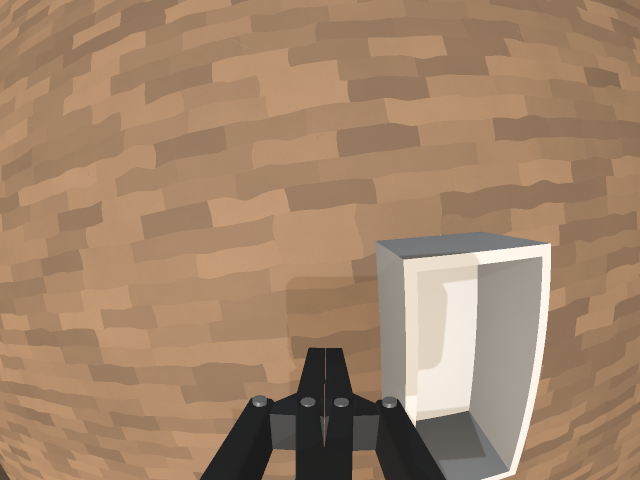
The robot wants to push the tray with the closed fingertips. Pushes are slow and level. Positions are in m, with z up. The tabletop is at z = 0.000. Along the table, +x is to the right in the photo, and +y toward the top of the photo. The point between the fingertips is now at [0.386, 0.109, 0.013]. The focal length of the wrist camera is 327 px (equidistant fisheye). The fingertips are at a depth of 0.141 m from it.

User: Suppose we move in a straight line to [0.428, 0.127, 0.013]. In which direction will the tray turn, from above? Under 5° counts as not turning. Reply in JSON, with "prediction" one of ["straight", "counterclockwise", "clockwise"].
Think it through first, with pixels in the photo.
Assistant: The push goes from [325, 362] to [420, 324].
In the photo, it goes mostly right.
The center of mass is at [448, 358]. Projected to the push's height, it's at [440, 349].
The push's line passes above the center of mass.
Pushing right, above the center of mass, turns it clockwise.
Answer: {"prediction": "clockwise"}
